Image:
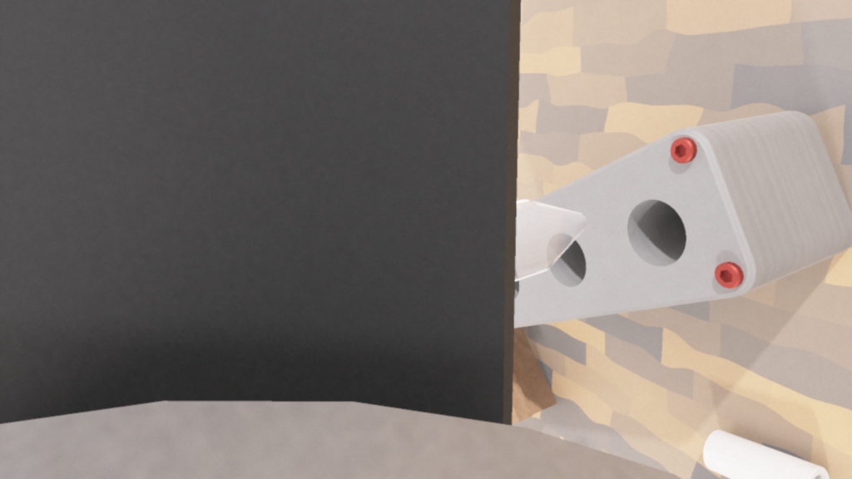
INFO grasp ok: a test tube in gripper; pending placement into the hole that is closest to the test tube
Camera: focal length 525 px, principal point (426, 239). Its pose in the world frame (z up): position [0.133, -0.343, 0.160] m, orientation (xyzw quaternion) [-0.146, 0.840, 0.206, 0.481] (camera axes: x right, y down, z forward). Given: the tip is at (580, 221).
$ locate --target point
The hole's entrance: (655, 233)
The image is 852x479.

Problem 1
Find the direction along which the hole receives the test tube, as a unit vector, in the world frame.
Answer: [0.00, 0.00, -1.00]

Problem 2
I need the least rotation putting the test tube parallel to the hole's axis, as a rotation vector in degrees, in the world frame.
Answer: [2, 0, 0]

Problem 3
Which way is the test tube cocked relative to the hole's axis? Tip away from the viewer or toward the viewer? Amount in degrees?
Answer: toward, 1°

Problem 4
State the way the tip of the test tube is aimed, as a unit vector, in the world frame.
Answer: [0.01, -0.03, -1.00]

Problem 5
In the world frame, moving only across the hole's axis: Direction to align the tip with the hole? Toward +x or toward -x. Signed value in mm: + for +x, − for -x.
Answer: -4.2

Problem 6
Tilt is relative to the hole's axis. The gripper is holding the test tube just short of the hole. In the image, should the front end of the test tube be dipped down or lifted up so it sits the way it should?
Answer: down

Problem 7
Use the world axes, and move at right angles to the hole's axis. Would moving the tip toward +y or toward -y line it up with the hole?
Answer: +y

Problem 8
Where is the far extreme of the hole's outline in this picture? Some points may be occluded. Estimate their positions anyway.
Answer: (629, 239)

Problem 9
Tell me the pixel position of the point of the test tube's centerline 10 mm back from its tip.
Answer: (548, 231)

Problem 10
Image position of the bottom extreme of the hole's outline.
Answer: (665, 266)

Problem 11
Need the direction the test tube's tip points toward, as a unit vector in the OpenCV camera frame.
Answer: [0.87, -0.24, 0.44]

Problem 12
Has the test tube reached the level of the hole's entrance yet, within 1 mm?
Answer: no

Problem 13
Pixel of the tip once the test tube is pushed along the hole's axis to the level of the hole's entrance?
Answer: (648, 203)

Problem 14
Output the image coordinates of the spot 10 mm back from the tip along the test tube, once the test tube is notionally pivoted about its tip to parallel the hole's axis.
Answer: (548, 229)

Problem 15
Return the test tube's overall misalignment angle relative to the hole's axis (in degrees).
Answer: 2°
